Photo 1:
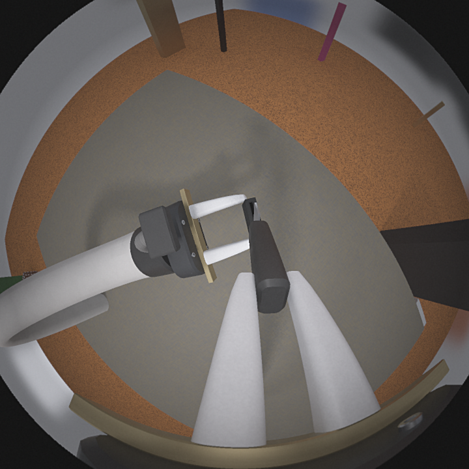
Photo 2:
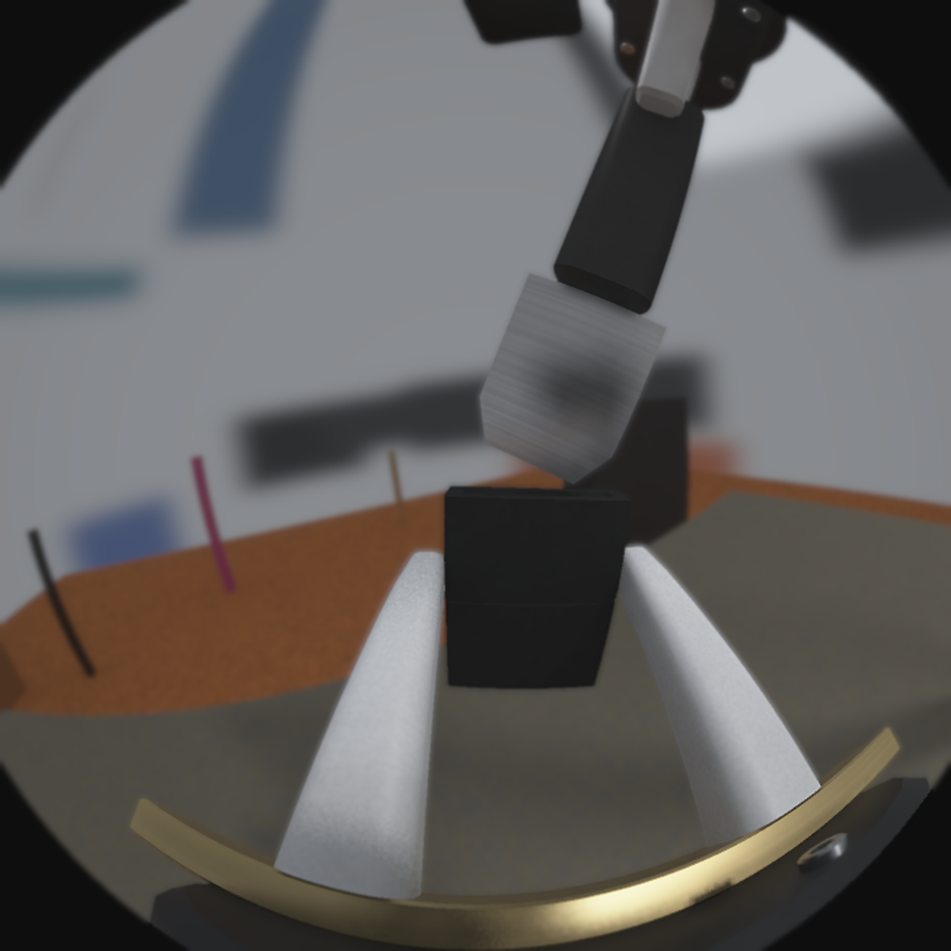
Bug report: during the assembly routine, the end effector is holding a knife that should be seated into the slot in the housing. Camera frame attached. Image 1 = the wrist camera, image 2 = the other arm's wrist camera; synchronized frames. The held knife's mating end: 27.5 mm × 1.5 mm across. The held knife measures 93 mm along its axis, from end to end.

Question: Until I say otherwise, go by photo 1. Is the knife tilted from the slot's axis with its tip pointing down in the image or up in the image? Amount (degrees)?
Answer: 22° up
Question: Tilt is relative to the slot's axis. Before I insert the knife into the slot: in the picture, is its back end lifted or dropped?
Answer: Dropped
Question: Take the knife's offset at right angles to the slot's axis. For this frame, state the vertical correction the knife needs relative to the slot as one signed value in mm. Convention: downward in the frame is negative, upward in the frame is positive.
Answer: -1.9 mm
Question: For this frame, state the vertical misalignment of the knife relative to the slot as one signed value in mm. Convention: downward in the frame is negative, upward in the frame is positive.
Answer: +1.9 mm
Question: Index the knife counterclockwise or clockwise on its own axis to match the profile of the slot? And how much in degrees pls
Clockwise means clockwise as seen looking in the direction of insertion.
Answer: 13° counterclockwise
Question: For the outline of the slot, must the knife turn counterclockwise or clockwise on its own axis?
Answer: Counterclockwise
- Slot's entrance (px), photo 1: [254, 218]
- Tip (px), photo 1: [254, 215]
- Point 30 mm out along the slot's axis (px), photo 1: [260, 217]
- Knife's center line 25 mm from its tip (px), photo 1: [257, 227]
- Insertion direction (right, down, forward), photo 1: [-0.01, -0.08, 1.00]
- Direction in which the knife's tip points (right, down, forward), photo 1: [0.03, -0.44, 0.90]
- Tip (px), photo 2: [529, 463]
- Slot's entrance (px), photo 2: [538, 493]
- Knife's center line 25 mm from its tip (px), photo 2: [580, 341]
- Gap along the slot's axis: 5.9 mm
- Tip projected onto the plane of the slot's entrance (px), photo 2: [527, 493]
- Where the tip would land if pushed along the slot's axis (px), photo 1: [253, 215]
